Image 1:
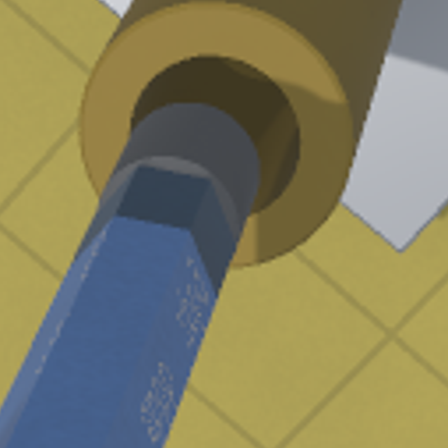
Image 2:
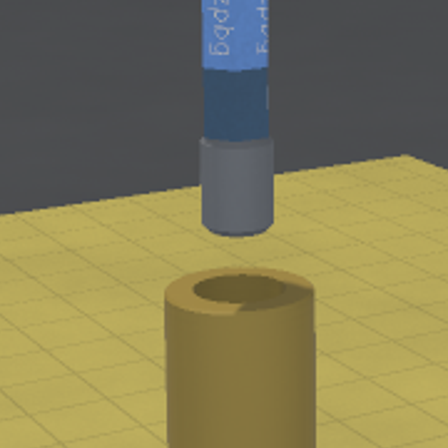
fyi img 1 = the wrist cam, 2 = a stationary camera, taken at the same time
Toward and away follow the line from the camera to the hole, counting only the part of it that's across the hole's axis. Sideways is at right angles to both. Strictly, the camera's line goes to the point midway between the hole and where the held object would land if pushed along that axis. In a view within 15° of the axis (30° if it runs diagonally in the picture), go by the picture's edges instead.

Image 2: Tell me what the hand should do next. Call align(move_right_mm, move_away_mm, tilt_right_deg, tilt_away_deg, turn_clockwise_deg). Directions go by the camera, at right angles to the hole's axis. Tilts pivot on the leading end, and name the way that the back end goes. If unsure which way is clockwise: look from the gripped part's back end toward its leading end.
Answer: align(0.0, -1.0, 0, 0, 0)
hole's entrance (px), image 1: (214, 139)
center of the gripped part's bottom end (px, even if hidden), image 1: (193, 164)
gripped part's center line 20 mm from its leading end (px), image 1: (150, 266)
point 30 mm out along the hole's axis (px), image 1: (150, 287)
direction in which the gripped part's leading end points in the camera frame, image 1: [0.10, -0.45, 0.89]
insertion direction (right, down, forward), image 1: [0.11, -0.44, 0.89]
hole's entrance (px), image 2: (239, 288)
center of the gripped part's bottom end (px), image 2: (238, 229)
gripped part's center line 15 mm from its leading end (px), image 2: (236, 122)
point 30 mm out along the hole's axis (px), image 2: (235, 74)
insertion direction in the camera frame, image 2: [0.01, 0.99, 0.17]
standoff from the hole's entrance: 0.8 cm
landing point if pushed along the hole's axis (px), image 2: (239, 286)
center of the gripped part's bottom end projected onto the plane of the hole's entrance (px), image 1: (209, 128)
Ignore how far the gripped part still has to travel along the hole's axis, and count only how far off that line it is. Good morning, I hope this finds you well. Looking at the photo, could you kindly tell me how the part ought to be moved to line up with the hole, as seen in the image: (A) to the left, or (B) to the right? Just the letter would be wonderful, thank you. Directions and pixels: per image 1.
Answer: B
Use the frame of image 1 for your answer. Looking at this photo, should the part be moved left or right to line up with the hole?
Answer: It should be moved right.
